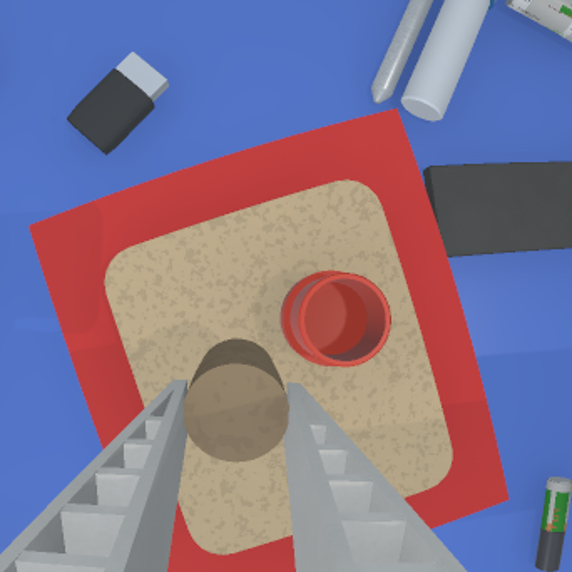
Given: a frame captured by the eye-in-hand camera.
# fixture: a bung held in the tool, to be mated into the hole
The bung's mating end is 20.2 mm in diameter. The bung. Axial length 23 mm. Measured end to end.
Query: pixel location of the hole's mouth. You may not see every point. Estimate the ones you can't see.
(345, 319)
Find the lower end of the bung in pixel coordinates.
(237, 375)
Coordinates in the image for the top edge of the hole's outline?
(345, 278)
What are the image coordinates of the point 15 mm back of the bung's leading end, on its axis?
(236, 399)
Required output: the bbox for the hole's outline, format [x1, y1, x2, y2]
[304, 278, 385, 361]
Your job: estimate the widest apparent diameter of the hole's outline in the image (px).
83
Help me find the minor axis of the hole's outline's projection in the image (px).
81
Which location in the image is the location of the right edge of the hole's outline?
(385, 320)
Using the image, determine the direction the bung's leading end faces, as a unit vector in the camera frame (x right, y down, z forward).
[0.00, -0.37, 0.93]
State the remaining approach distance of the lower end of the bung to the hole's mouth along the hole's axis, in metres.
Can't tell exactly when looking along the axis: roughly 0.0070 to 0.0240 m. A look from the side would help.
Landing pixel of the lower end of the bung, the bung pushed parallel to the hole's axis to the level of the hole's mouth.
(237, 371)
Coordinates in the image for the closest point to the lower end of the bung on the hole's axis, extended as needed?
(352, 320)
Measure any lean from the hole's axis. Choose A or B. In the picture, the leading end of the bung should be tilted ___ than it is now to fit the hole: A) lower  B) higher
A
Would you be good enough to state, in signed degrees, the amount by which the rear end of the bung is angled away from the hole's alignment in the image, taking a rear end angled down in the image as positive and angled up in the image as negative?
+14°
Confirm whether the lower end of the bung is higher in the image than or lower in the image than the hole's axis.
lower
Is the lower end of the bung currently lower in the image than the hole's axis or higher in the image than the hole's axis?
lower
